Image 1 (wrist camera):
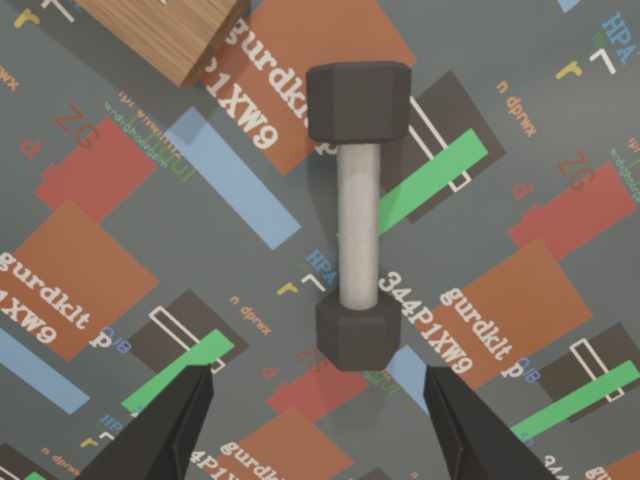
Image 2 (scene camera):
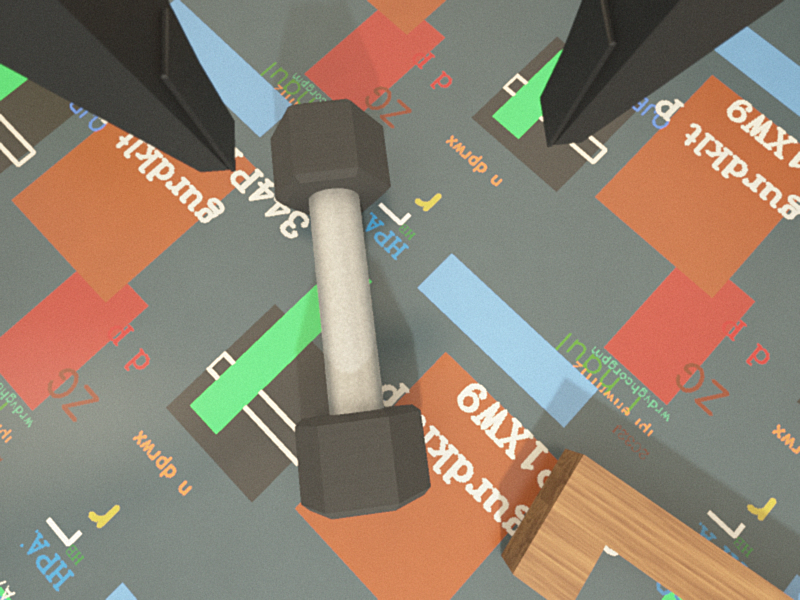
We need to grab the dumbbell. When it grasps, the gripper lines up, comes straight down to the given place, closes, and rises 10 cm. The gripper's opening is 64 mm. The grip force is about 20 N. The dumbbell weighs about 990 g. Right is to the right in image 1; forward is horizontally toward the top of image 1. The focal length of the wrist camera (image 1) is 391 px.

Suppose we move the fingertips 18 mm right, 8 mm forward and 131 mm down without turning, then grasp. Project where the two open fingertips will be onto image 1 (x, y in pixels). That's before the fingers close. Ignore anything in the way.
(296, 223) and (401, 224)

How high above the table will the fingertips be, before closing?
19 mm

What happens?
It's held firmly, and lifts cleanly.
